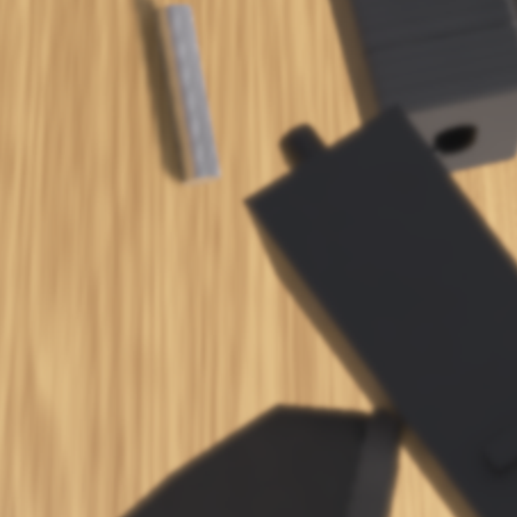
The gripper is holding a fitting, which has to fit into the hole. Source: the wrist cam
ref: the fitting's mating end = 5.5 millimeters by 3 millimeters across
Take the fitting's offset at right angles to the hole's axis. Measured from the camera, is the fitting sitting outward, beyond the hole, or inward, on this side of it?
Inward

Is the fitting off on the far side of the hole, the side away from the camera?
No

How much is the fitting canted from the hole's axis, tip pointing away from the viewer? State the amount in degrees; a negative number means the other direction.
4

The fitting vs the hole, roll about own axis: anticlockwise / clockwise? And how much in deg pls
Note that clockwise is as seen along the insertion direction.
Anticlockwise, 5°

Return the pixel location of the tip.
(297, 143)

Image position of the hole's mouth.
(454, 140)

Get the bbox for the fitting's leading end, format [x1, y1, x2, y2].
[277, 122, 316, 164]

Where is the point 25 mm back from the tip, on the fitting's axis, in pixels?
(489, 402)

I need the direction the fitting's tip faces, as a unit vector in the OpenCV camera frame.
[-0.59, -0.73, 0.33]

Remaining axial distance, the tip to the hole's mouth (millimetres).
3.1 mm

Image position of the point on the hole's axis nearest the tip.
(463, 173)

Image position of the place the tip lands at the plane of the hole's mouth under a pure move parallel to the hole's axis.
(288, 107)
